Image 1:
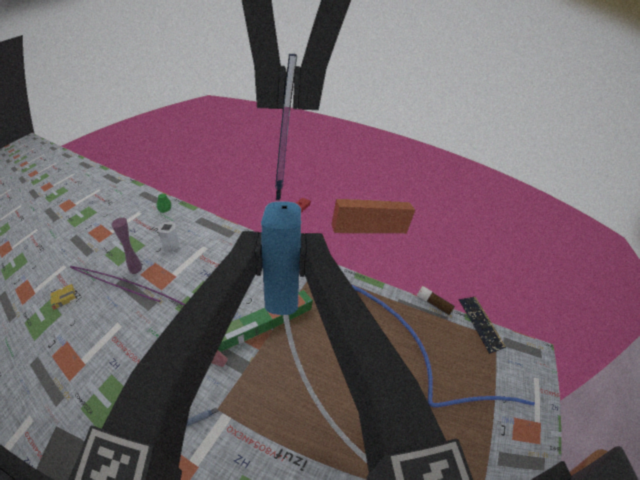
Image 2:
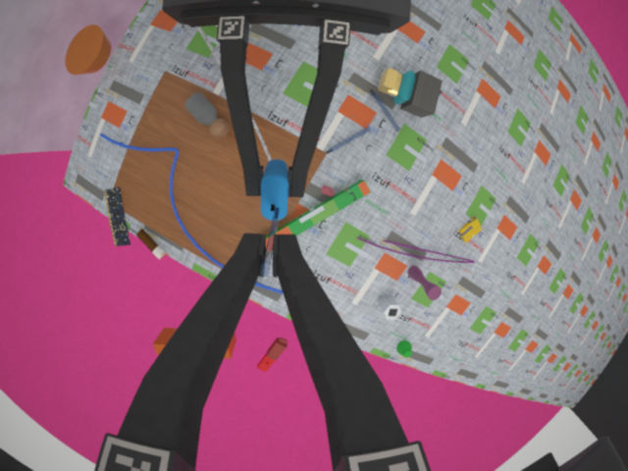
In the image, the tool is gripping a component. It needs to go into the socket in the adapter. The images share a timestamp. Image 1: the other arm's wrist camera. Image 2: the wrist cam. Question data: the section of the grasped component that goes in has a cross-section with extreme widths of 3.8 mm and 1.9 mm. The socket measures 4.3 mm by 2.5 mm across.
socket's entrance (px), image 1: (284, 207)
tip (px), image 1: (278, 199)
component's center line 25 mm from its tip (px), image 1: (282, 145)
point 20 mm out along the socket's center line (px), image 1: (285, 165)
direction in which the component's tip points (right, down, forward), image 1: [-0.12, 0.90, 0.43]
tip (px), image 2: (277, 210)
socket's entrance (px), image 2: (272, 207)
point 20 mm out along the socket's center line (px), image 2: (271, 220)
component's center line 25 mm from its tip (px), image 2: (273, 227)
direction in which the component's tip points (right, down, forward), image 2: [-0.04, -0.45, 0.89]
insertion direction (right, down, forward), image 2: [-0.10, -0.45, 0.89]
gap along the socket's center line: 3.8 mm
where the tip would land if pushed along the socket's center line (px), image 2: (277, 207)
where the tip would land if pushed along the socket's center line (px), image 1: (278, 207)
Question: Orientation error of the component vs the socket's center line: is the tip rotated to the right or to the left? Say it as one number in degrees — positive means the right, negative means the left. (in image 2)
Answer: 3
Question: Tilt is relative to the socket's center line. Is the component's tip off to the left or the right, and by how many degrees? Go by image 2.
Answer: The right, 3°
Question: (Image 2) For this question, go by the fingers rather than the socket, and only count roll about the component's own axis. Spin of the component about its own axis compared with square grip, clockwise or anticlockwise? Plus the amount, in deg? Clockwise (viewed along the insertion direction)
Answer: Can't tell exactly from this view: probably between 12 degrees clockwise and 30 degrees anticlockwise. A closer look or another angle would help.
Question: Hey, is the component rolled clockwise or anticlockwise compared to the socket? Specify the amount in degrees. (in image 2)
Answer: Can't tell exactly from this view: probably between 36 degrees clockwise and 6 degrees anticlockwise. I'd look again from closer, or from another side.
